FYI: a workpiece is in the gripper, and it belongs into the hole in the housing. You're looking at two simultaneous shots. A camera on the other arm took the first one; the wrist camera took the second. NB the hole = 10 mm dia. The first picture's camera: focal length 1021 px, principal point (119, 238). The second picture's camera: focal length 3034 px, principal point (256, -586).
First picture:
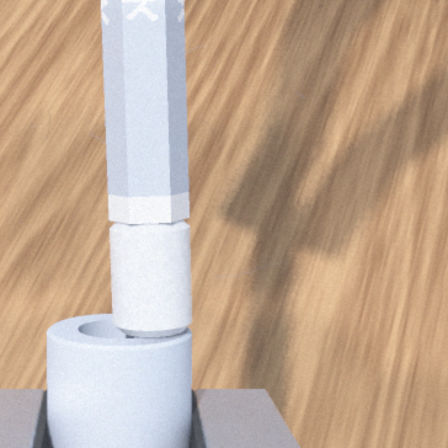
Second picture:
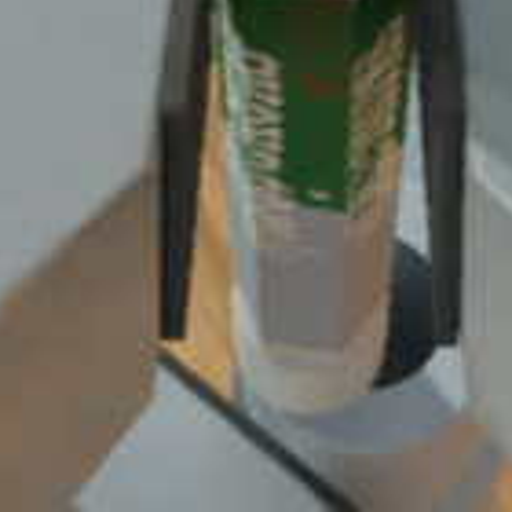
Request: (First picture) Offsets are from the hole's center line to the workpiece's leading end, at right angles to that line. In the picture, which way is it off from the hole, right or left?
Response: right
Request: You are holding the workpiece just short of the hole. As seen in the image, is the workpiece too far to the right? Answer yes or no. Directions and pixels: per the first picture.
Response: Yes
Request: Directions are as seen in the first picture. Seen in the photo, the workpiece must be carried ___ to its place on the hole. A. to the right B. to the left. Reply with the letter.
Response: B
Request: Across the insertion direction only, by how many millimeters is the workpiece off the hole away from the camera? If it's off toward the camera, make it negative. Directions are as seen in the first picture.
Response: -1.5 mm
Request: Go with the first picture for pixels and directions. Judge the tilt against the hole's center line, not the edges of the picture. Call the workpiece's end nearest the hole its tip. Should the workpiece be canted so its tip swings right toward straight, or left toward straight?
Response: Left
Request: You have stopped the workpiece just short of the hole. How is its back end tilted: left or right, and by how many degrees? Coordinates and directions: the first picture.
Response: Left, 2°
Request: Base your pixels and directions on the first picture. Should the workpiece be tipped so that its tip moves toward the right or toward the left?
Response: Its tip should move toward the left.
